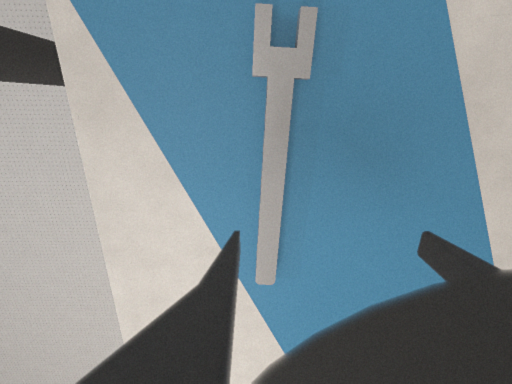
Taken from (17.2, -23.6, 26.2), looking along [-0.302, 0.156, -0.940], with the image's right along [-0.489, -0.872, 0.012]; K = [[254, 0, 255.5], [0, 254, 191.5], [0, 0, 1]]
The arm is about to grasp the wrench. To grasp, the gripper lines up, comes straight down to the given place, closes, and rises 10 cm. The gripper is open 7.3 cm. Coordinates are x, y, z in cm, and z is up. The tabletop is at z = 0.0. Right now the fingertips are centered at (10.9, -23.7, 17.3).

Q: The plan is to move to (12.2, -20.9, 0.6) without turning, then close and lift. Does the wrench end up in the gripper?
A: Yes

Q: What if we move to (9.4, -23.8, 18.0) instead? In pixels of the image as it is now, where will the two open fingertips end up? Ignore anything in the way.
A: (261, 280) and (443, 280)

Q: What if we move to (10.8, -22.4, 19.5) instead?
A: (205, 297) and (424, 297)

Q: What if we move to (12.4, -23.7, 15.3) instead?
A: (226, 194) and (383, 195)

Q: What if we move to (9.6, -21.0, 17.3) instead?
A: (202, 291) and (368, 291)
